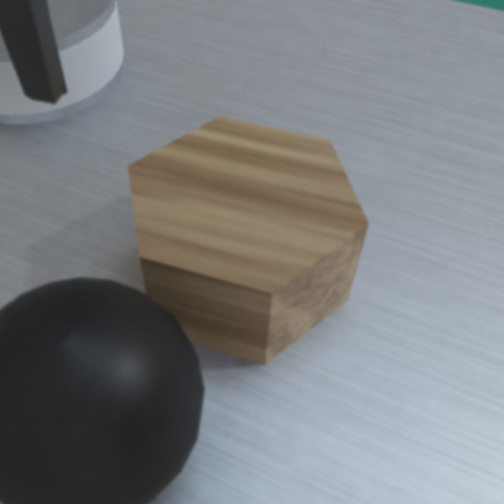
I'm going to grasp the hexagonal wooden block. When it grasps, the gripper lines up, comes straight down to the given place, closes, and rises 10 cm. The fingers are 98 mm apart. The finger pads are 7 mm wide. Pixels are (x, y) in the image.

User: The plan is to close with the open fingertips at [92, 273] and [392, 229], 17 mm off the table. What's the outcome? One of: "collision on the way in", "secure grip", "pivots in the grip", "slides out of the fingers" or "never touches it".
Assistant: secure grip
